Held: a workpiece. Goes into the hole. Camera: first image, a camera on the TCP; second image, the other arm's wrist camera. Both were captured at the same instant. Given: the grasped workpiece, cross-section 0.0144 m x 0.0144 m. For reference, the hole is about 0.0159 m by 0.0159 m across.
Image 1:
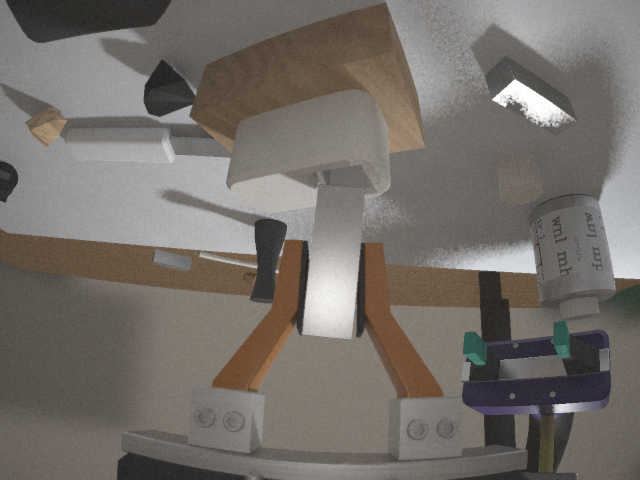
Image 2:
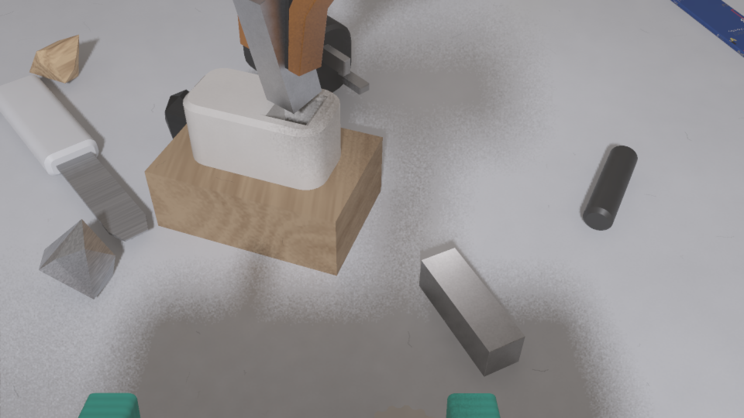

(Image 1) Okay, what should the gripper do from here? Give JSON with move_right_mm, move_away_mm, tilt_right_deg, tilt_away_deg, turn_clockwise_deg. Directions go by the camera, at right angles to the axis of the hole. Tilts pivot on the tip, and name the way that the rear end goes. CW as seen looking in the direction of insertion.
{"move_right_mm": 0.2, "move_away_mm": 0.8, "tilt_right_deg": 4, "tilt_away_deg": -11, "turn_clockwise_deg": -23}

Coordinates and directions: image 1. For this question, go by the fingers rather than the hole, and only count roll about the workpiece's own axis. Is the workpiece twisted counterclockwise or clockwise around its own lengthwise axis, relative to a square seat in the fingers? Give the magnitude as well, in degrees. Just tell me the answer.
0°

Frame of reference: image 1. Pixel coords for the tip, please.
(341, 192)

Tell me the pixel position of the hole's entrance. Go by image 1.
(342, 184)

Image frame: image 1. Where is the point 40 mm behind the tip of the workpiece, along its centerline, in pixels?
(329, 316)

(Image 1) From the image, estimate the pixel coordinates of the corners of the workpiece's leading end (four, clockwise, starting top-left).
(318, 183), (365, 187), (361, 201), (320, 197)

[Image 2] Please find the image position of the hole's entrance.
(293, 105)

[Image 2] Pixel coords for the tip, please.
(294, 95)

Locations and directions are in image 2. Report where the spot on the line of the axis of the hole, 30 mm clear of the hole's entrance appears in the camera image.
(288, 32)

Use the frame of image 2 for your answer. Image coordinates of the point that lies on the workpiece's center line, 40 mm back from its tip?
(265, 1)

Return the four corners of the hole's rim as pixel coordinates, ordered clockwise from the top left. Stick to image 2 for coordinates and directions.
(282, 89), (322, 97), (305, 122), (264, 112)

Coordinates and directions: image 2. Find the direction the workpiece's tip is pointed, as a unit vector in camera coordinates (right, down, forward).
[0.15, 0.65, 0.75]

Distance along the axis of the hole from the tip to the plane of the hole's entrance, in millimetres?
3.7 mm

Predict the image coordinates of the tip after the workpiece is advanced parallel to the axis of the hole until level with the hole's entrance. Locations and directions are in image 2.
(294, 104)

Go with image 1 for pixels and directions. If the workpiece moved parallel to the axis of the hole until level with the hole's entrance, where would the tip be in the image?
(341, 182)
